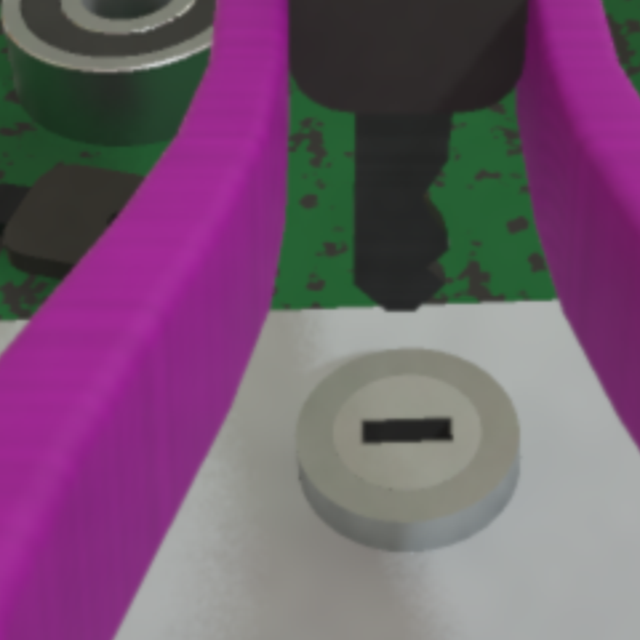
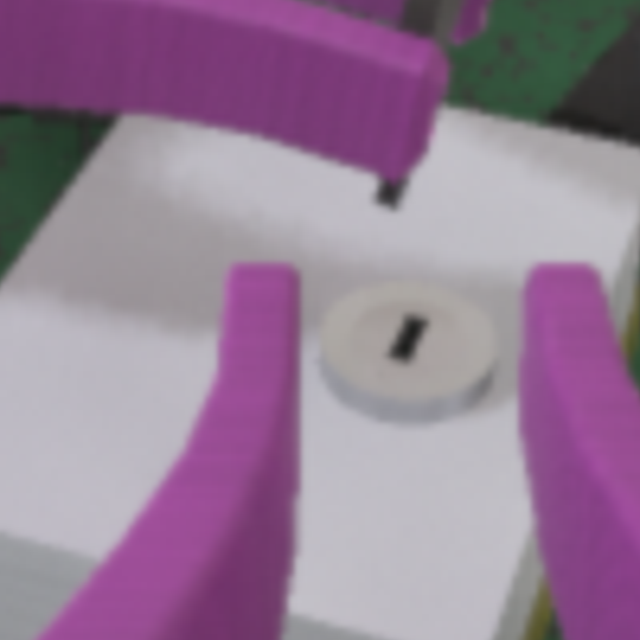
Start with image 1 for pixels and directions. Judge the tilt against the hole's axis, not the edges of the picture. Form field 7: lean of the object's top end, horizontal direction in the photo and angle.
Right, 4°
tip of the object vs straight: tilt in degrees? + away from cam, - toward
-8°
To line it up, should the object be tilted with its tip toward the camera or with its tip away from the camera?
Tilt it 8° with its tip away from the camera.
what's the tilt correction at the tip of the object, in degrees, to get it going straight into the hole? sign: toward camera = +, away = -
-8°
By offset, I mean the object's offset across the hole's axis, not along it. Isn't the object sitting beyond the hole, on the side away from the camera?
No
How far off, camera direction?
3.5 mm too close to the camera.
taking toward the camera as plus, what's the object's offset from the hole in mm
+3.5 mm
